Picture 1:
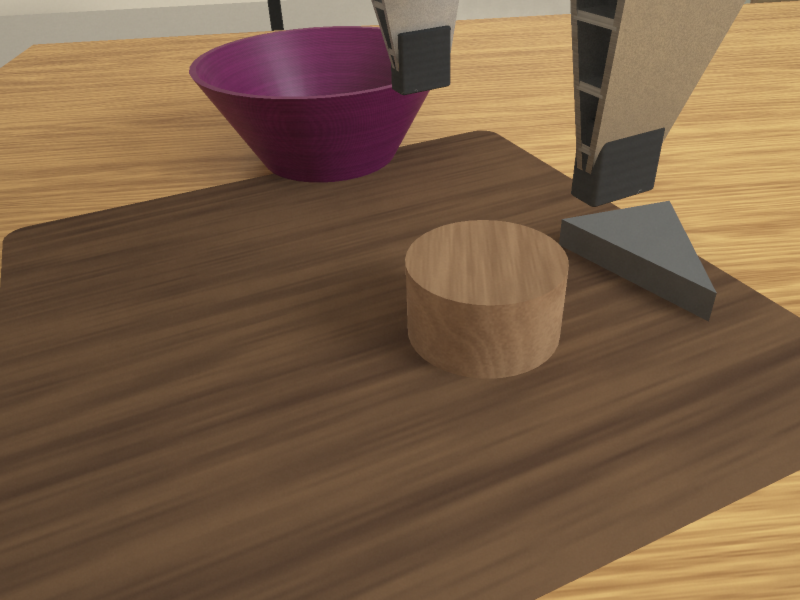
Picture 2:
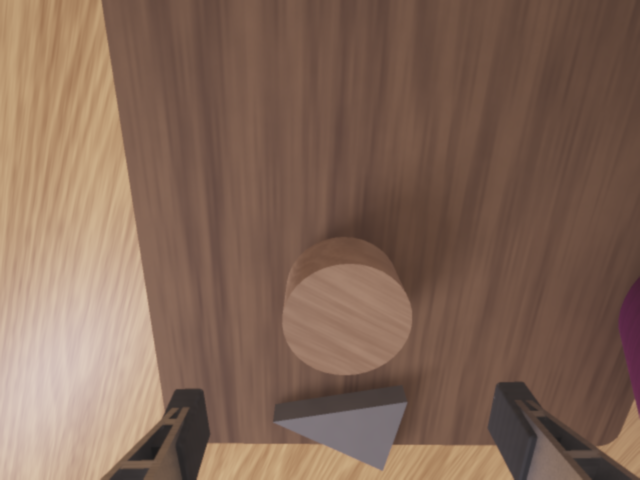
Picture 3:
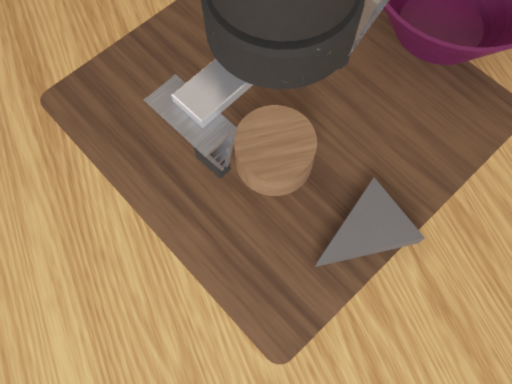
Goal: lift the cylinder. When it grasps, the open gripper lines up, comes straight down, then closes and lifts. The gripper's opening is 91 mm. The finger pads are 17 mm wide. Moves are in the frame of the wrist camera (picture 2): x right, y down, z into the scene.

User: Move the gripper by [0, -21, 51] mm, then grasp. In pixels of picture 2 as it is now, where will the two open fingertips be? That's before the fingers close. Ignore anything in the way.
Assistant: [240, 315] and [440, 311]

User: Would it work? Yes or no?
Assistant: Yes

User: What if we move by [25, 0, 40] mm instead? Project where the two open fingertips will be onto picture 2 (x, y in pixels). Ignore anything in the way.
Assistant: [293, 369] and [506, 365]

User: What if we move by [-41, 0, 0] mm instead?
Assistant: [78, 412] and [363, 406]

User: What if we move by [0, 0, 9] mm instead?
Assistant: [214, 401] and [479, 395]

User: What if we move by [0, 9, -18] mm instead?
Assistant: [187, 476] and [520, 468]

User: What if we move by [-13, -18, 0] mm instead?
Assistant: [166, 357] and [450, 351]

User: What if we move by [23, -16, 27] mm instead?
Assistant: [286, 339] and [518, 334]

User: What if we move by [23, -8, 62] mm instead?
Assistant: [292, 337] and [480, 333]
